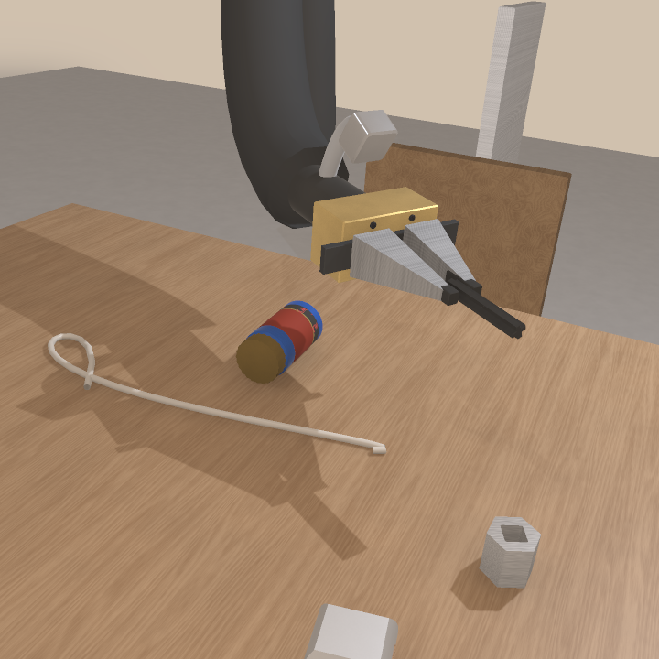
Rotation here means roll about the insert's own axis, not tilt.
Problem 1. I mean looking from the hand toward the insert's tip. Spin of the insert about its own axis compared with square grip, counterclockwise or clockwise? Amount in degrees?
24 degrees clockwise
